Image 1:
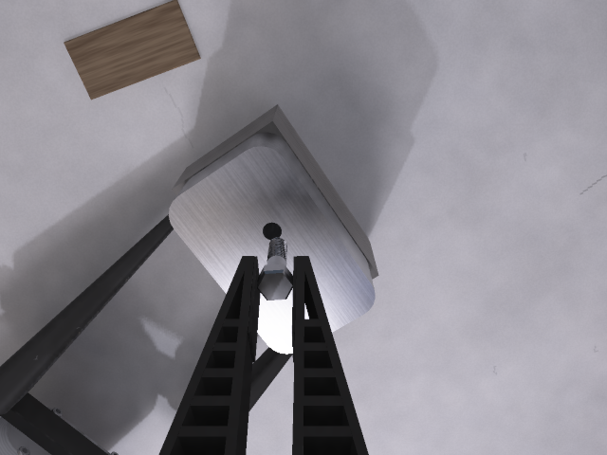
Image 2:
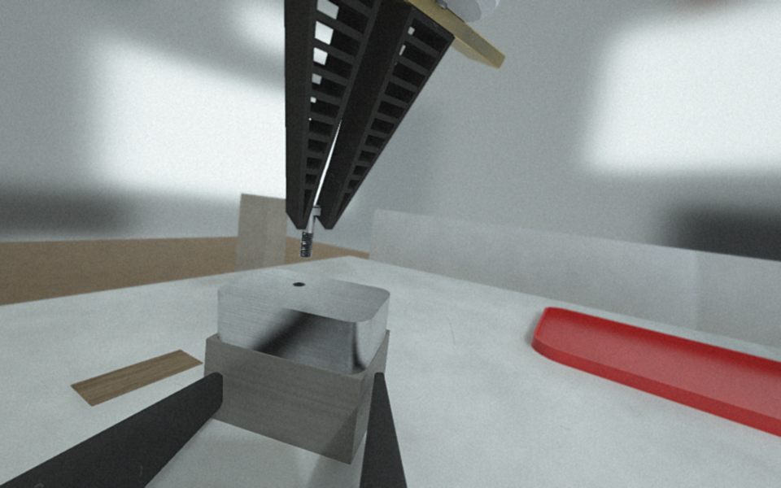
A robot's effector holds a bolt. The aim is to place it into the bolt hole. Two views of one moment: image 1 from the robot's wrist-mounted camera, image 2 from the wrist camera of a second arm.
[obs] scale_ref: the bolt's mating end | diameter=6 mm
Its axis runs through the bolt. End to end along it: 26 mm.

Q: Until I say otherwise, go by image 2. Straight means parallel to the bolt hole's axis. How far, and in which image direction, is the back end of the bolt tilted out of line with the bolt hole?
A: 2° to the right
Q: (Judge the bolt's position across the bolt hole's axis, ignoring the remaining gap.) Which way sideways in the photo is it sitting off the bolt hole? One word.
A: right
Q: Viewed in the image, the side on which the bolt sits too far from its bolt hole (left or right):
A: Right
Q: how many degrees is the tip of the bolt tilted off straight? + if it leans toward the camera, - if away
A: -2°
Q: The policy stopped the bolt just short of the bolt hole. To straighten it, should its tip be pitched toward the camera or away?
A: Its tip should be pitched toward the camera.
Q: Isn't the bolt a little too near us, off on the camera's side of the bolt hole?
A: No
